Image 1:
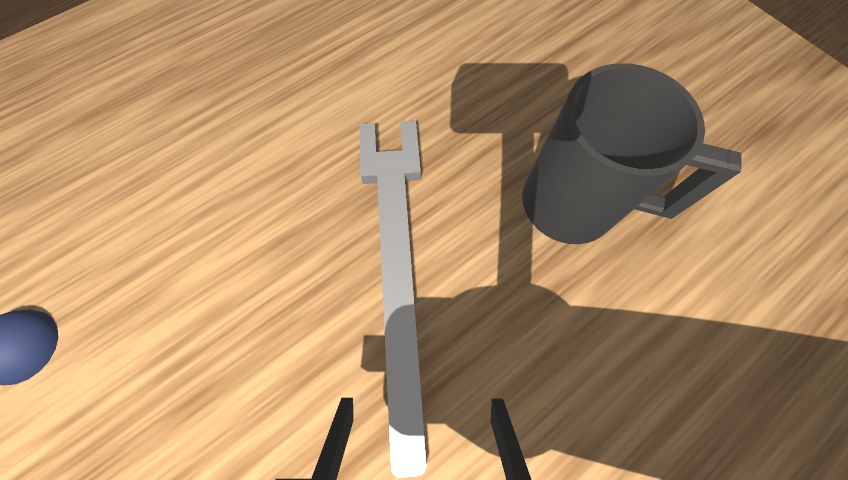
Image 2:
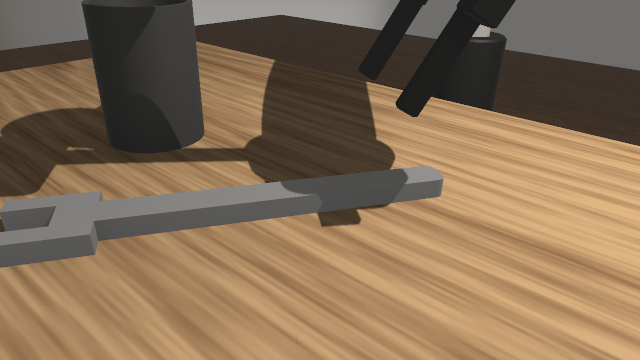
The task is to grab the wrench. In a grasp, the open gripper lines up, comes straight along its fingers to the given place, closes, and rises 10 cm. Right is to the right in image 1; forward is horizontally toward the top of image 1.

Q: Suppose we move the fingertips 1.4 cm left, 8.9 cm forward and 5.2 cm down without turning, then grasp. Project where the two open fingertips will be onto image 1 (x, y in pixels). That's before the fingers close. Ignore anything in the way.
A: [354, 257] and [449, 258]

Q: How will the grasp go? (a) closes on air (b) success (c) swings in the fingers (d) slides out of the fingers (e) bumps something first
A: b

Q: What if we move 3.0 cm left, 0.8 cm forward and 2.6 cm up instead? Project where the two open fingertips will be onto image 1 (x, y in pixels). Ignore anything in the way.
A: [271, 388] and [426, 390]

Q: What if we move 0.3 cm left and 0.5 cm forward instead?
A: [347, 395] and [482, 396]

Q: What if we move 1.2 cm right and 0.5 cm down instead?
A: [381, 406] and [515, 408]

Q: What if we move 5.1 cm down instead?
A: [368, 403] and [476, 404]

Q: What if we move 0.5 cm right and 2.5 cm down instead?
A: [370, 405] and [491, 406]

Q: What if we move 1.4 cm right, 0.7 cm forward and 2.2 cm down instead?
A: [388, 390] and [510, 391]

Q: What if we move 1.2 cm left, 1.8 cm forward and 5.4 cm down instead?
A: [349, 370] and [453, 371]
